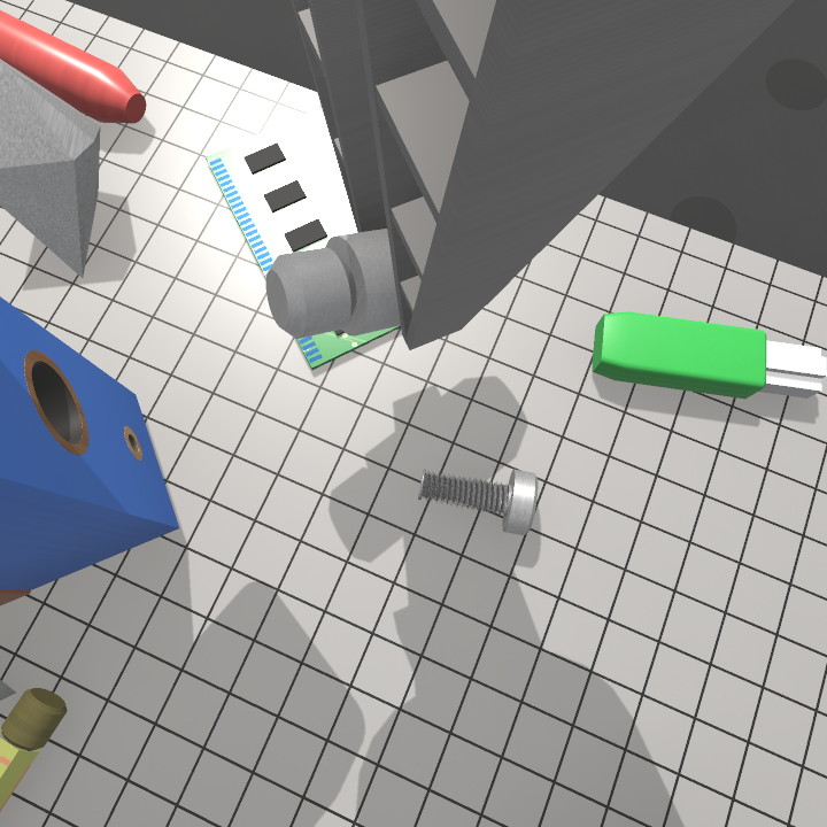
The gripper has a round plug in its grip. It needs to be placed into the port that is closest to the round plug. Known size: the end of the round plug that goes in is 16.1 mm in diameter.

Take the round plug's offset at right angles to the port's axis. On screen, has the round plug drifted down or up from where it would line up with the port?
Up
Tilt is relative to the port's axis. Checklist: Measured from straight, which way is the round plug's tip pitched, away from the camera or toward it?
The tip is pitched 20° toward the camera.
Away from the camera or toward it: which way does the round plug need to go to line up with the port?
toward
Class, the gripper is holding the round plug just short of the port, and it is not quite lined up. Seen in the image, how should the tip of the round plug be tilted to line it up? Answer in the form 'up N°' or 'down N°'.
down 10°
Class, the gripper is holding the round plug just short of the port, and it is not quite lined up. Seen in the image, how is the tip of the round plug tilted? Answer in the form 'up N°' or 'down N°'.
up 10°
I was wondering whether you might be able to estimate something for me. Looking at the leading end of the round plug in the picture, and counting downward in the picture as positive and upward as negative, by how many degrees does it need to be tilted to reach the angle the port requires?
+10°
